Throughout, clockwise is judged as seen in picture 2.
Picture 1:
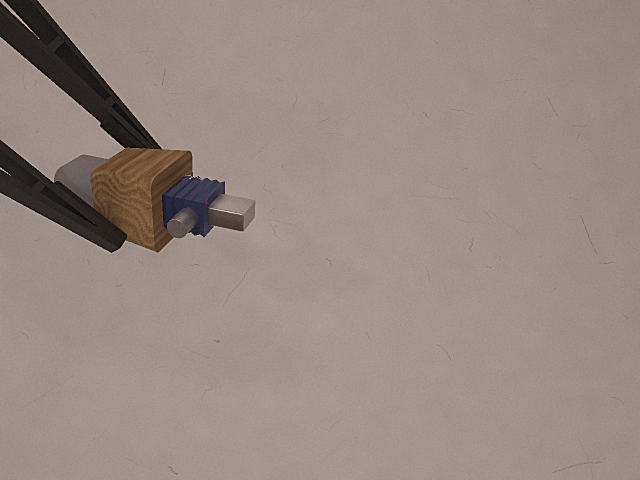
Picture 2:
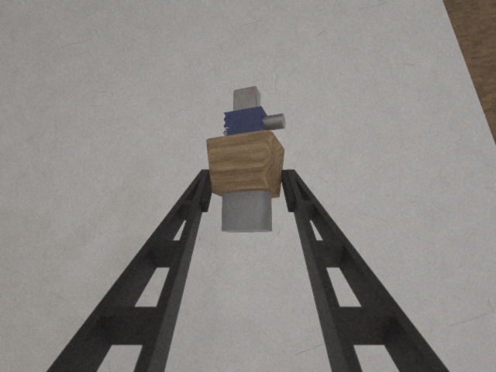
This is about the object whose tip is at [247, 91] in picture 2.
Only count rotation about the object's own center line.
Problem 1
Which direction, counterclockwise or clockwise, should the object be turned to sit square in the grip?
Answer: Clockwise
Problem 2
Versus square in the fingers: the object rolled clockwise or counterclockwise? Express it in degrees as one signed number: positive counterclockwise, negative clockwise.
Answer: 20
